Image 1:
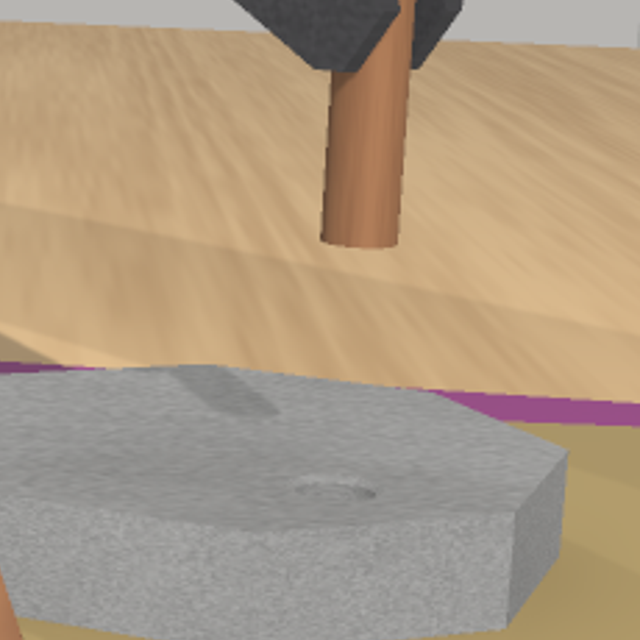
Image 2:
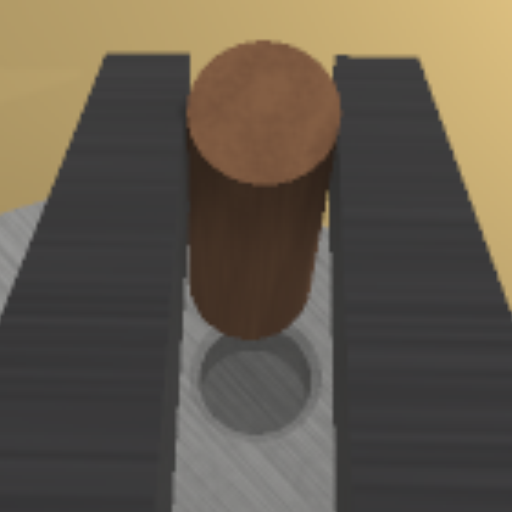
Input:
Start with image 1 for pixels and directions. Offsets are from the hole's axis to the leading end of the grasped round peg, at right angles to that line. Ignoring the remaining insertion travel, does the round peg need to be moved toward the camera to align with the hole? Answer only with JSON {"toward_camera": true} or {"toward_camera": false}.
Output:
{"toward_camera": true}
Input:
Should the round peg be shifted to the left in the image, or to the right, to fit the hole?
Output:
It should be shifted to the left.
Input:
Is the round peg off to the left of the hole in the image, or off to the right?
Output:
It's off to the right.
